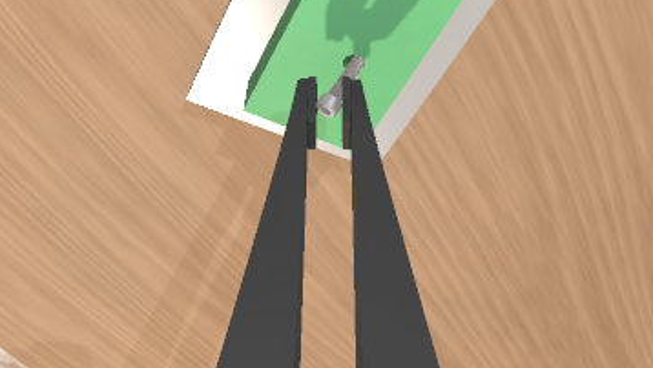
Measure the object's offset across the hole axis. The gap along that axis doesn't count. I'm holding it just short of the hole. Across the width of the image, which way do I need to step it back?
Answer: To the left.
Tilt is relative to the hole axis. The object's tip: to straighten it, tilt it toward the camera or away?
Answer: Away, by 16°.
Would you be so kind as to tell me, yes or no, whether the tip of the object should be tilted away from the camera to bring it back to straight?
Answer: Yes
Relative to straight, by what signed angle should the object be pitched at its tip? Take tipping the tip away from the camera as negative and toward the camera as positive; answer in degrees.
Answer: -16°
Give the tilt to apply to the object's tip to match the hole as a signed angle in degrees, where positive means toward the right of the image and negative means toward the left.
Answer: -31°
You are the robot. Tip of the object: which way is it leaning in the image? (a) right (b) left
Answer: a
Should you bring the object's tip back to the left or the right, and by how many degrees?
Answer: The left, 31°
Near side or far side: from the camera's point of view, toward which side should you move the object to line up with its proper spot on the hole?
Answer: Far side
